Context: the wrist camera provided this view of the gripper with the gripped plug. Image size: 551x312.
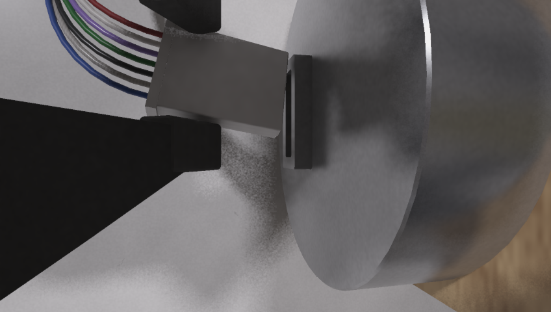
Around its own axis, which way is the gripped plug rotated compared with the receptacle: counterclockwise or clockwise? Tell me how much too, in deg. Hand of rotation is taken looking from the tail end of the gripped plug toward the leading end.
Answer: counterclockwise, 17 degrees

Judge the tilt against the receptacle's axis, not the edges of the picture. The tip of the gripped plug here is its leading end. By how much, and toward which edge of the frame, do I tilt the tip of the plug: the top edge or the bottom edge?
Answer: 10° toward the top edge

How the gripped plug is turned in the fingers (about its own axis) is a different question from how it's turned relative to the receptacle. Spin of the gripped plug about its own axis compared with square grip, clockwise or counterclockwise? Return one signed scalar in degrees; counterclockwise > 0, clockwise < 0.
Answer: 17

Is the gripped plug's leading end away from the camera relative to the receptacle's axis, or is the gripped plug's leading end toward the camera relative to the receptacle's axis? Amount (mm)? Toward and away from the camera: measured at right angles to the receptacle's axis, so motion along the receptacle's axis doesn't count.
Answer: toward, 3 mm

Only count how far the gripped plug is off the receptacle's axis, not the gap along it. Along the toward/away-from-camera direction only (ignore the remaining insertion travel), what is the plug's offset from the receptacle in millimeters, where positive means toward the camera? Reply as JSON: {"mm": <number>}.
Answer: {"mm": 3}

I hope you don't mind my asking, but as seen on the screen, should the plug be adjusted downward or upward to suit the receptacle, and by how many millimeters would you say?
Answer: Downward, 5 mm

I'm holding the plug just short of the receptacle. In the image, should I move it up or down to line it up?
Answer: down
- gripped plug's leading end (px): [282, 94]
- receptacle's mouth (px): [288, 114]
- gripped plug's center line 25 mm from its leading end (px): [171, 68]
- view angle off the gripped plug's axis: 77 degrees
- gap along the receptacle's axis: 2 mm
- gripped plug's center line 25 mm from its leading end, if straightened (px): [169, 89]
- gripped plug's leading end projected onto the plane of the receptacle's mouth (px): [292, 95]
